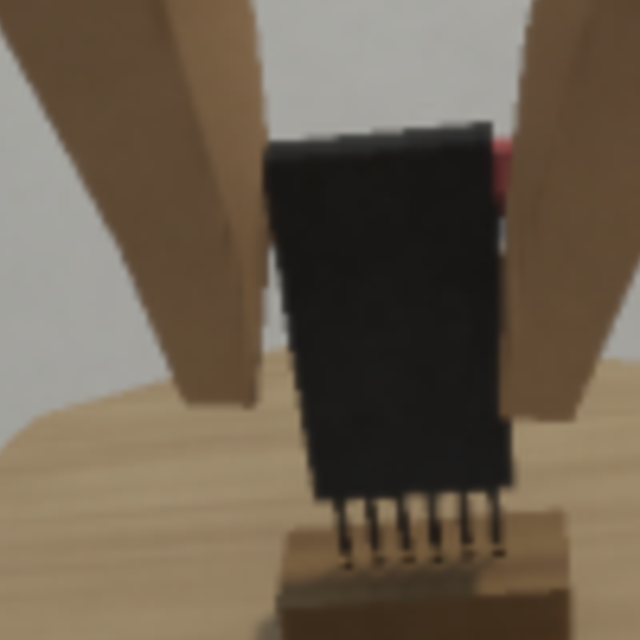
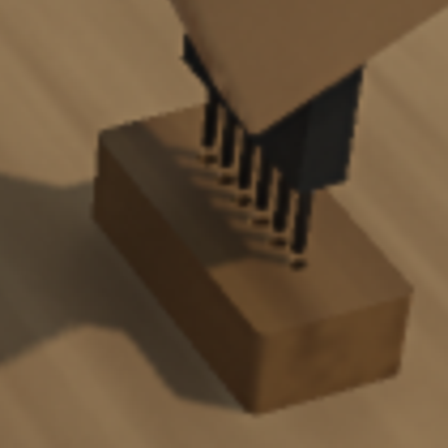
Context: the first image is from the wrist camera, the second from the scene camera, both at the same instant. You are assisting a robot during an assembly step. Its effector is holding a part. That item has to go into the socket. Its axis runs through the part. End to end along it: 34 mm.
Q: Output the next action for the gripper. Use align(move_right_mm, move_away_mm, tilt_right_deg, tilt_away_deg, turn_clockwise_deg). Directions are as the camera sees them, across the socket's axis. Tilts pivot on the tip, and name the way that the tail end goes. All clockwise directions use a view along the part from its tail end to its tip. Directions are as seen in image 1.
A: align(0.0, 0.0, 0, 0, 0)
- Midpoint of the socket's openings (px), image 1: [423, 558]
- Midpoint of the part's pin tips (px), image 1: [421, 547]
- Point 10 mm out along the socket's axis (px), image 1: [410, 454]
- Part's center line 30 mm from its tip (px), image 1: [382, 194]
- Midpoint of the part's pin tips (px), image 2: [252, 195]
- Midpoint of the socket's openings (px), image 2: [251, 209]
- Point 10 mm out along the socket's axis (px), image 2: [266, 85]
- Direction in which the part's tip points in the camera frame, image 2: [0.01, 0.70, 0.72]
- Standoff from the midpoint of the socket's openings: 1 mm
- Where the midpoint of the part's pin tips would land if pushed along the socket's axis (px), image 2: [250, 209]
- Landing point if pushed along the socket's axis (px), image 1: [422, 558]
